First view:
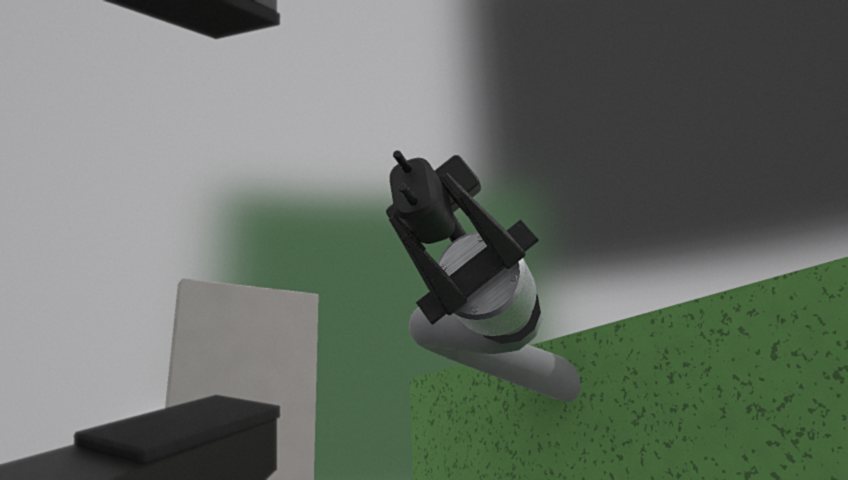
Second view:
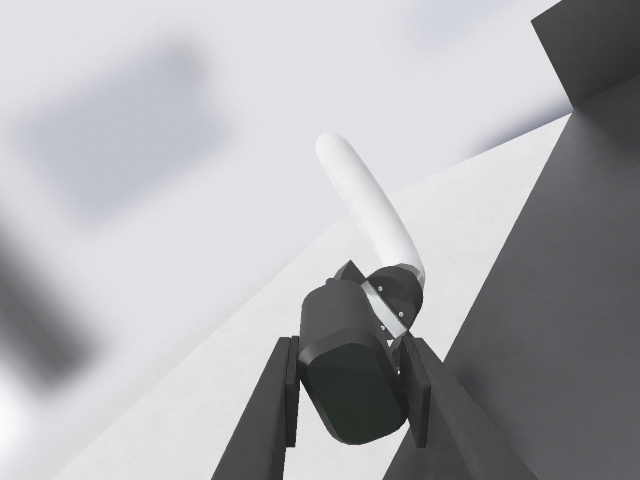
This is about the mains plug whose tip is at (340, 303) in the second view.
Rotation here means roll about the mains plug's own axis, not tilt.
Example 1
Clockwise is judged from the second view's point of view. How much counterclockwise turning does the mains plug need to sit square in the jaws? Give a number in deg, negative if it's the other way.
-25
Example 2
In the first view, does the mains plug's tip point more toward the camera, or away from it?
toward
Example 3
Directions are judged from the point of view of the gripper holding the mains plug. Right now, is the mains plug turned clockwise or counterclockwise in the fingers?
counterclockwise
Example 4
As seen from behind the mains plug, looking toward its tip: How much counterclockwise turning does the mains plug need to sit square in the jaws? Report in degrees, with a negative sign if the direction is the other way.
-25
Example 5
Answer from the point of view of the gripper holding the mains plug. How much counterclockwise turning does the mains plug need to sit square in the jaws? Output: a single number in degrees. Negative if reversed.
-25
